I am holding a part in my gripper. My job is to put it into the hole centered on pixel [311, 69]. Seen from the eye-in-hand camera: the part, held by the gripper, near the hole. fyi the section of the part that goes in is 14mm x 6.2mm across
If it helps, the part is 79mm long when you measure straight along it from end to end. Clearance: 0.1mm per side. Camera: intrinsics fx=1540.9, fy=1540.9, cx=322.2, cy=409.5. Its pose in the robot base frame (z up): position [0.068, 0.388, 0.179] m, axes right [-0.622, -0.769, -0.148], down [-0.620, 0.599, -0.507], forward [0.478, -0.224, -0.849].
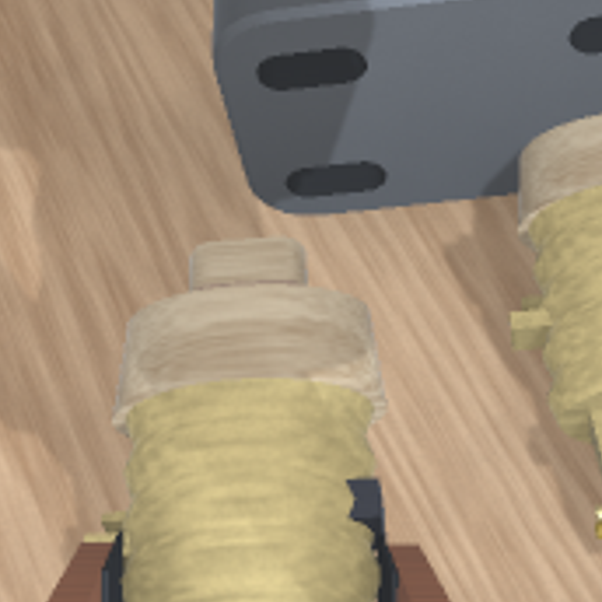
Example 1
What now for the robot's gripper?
Swing the part's tail end 4° towards the camera, pivoting on its leading end. Twist it 3° counterclockwise, as seen from its tail end. Move the part 8.0 mm right and 1.5 mm towards the camera. Then slide it straight in.
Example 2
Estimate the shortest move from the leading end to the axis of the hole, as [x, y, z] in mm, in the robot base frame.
[-5.0, -6.4, 0.1]
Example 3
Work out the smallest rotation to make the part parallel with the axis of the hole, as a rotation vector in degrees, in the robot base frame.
[2, 3, 0]
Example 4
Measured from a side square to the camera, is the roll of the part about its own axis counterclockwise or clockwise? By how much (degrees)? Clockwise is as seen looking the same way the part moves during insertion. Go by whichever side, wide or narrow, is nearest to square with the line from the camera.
Counterclockwise, 8°
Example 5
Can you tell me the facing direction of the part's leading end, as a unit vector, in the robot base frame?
[0.79, -0.61, 0.06]
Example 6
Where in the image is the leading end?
[248, 252]
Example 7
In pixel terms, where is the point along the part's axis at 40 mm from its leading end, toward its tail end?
[250, 565]
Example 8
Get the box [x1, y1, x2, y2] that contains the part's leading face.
[192, 236, 303, 268]
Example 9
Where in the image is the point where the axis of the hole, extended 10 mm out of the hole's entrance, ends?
[312, 129]
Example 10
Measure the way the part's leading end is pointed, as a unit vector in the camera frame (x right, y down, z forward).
[-0.03, -0.89, 0.46]
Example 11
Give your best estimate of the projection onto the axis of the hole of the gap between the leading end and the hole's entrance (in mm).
28.0 mm
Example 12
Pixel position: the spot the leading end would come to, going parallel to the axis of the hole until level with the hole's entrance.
[249, 77]
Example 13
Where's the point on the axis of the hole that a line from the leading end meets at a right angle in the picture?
[315, 244]
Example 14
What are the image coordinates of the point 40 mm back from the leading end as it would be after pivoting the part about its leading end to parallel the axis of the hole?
[246, 555]
